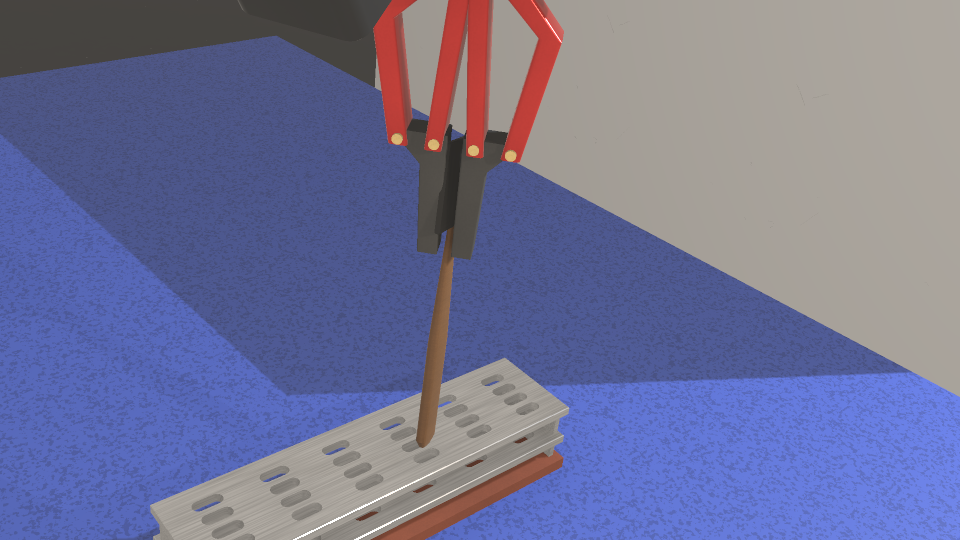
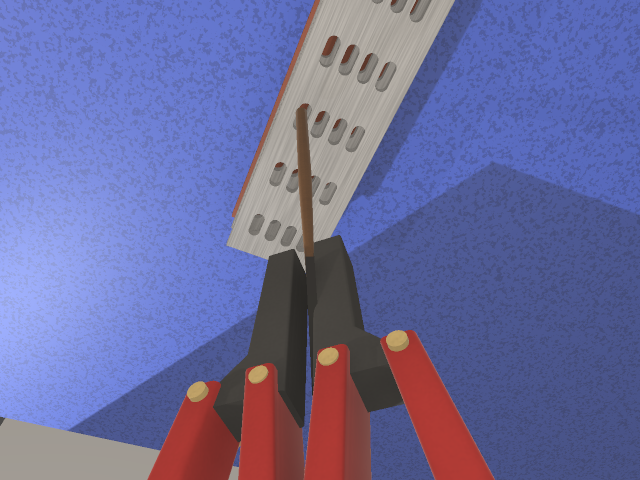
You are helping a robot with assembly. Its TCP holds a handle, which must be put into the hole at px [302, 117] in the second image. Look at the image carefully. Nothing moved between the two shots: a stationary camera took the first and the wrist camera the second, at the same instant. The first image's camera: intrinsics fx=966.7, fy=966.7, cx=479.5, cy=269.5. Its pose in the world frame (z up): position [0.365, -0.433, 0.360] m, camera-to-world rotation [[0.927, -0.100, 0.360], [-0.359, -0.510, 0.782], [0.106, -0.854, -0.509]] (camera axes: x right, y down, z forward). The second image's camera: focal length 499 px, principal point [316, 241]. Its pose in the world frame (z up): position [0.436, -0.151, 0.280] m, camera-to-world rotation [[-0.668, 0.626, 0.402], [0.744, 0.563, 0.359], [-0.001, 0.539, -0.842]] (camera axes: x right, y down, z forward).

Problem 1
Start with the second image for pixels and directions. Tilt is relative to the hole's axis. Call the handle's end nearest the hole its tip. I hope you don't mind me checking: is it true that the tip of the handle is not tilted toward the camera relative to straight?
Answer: No
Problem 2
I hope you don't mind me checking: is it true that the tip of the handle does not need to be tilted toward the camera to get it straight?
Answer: Yes
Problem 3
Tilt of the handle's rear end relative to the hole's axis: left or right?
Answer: Right
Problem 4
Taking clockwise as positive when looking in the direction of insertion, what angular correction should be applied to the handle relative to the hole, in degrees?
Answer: 25°
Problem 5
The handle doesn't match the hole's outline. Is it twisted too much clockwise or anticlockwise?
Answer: anticlockwise
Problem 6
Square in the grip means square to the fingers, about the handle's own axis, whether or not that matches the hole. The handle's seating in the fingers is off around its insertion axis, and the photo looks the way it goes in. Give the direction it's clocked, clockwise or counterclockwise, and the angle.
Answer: clockwise, 18°
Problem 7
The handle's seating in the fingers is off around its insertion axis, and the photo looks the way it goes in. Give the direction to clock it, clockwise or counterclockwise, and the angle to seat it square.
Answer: counterclockwise, 18°
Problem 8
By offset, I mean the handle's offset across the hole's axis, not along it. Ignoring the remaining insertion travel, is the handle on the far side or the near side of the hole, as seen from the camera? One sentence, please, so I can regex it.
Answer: It is on the near side.
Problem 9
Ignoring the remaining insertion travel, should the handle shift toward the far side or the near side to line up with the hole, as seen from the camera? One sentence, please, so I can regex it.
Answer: It should shift toward the far side.
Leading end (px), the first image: [424, 443]
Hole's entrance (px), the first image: [426, 455]
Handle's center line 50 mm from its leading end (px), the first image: [436, 349]
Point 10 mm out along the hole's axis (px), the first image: [428, 439]
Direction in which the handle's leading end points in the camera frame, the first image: [-0.13, 0.92, 0.36]
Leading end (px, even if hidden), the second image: [301, 116]
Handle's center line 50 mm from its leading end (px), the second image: [304, 177]
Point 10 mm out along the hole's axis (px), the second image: [301, 124]
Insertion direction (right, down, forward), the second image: [0.00, -0.54, 0.84]
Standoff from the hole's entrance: 10.4 mm
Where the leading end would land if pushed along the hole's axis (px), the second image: [302, 109]
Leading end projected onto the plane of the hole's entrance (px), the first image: [422, 460]
